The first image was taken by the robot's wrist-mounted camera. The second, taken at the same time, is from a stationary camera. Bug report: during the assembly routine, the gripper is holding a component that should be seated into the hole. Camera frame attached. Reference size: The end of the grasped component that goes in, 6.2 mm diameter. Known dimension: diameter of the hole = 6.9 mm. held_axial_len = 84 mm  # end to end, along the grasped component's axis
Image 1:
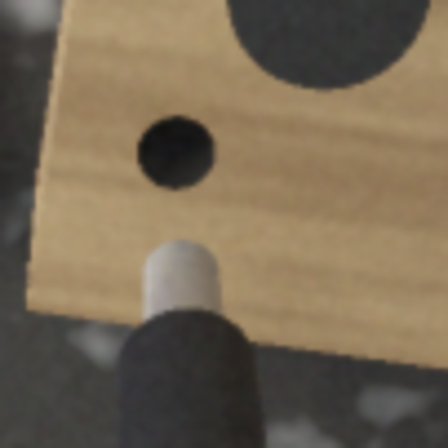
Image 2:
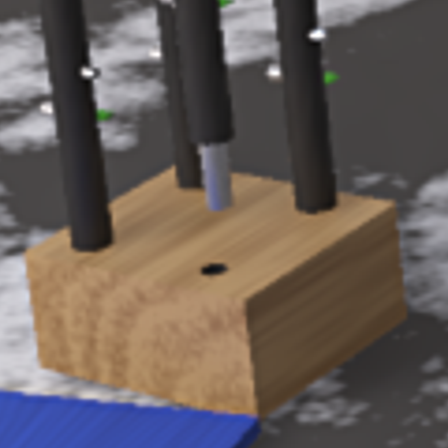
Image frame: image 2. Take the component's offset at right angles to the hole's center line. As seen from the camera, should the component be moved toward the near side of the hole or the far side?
far

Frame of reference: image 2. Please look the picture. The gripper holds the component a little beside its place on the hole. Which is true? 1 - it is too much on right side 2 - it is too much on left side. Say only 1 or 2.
1

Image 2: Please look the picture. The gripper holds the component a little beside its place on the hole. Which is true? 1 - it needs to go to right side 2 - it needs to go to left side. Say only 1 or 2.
2
